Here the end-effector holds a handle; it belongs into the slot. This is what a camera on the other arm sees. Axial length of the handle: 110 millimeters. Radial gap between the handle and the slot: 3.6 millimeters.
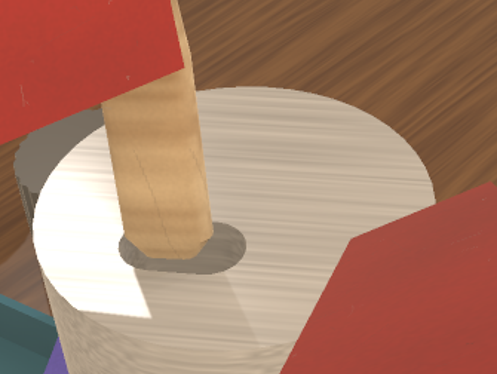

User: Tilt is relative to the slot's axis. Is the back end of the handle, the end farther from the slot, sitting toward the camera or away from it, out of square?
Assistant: Away from it
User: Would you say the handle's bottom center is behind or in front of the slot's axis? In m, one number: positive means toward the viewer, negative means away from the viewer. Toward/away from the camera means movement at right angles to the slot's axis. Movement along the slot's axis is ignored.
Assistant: 0.0023
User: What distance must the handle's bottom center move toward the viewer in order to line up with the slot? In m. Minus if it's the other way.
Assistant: -0.0023
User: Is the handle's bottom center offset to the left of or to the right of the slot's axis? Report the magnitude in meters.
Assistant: Left, 0.0020 m
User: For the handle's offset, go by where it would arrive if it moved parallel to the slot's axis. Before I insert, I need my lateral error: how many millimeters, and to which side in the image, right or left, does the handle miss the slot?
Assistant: 2.0 mm, left
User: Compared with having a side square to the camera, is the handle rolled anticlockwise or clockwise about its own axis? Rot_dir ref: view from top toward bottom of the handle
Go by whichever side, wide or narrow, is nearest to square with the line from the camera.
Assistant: Clockwise
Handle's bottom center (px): x=171, y=252
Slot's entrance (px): x=182, y=245
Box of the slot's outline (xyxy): [118, 218, 246, 274]
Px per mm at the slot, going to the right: 5.6
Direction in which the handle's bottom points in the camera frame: [0.07, 0.81, 0.58]
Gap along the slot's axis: 0.0008 m
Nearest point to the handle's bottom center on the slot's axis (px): x=181, y=242
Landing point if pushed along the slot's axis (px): x=172, y=256
